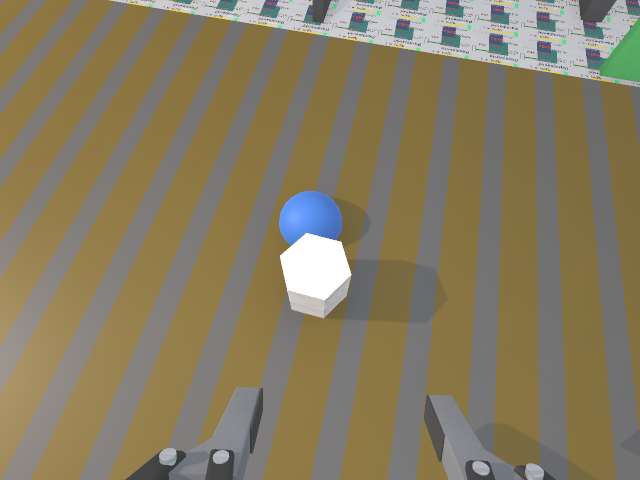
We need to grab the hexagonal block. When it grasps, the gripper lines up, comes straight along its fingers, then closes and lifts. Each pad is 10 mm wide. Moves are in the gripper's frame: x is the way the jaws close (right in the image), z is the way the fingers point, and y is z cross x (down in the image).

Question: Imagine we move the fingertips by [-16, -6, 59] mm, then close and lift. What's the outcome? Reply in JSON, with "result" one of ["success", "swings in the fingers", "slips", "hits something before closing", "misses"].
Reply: {"result": "misses"}

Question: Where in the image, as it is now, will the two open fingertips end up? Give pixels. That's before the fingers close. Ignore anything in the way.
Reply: [250, 316] and [368, 321]

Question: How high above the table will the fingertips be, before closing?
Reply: 26 mm

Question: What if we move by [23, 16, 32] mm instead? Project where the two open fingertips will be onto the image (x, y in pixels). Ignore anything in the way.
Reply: [323, 386] and [454, 392]

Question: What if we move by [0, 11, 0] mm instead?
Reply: [262, 425] and [421, 432]
